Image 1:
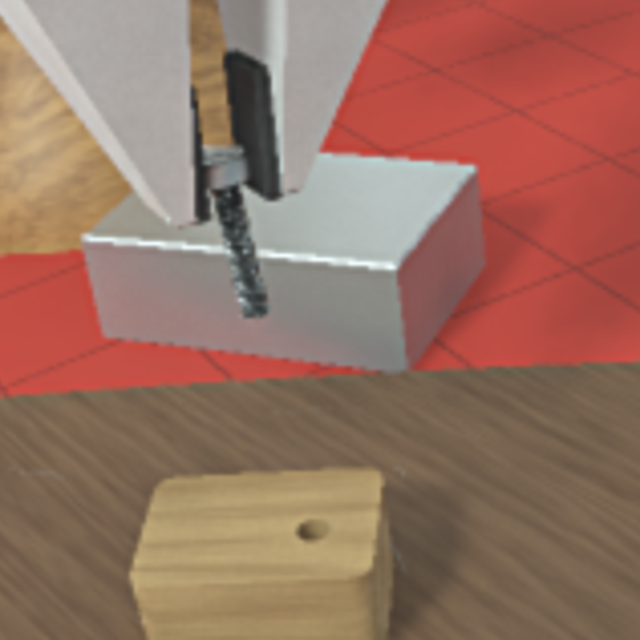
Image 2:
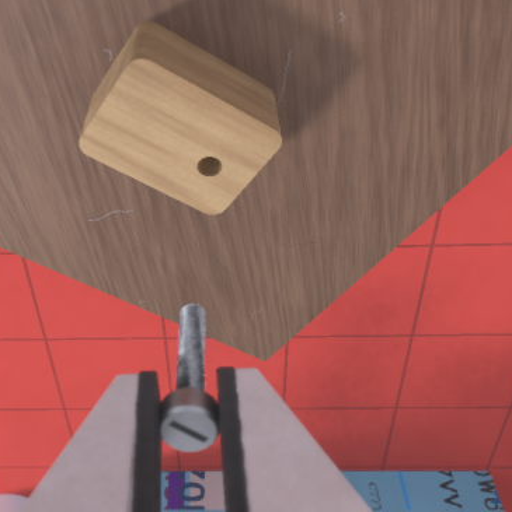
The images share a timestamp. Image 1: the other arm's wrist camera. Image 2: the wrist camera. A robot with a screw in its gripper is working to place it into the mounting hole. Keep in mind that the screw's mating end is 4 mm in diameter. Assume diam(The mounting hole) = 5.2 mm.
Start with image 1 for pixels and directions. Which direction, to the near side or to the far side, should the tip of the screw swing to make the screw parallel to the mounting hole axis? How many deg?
10° to the far side

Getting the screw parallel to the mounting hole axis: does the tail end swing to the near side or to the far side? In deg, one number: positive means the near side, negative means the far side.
+10

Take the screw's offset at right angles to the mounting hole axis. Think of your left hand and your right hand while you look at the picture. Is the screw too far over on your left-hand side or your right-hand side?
It's too far over on the left-hand side.

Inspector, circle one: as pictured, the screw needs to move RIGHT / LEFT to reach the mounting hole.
Right

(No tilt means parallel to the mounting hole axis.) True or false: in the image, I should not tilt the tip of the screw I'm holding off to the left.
False

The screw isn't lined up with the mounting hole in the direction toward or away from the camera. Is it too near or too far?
Too near

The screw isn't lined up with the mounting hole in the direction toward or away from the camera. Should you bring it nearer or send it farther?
Farther
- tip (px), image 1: (256, 314)
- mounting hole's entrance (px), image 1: (313, 530)
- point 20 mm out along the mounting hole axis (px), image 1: (294, 415)
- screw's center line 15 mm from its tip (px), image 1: (229, 206)
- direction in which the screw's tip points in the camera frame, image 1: [0.18, 0.84, 0.52]
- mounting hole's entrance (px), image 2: (209, 166)
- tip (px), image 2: (192, 312)
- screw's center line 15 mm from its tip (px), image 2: (190, 388)
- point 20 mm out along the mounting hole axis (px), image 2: (210, 235)
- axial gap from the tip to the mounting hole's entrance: 37 mm
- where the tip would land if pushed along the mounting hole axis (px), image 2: (196, 166)
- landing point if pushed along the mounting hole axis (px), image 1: (296, 537)

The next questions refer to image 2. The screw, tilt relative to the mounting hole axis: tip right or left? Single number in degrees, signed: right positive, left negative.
0

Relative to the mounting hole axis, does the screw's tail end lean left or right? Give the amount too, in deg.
0°
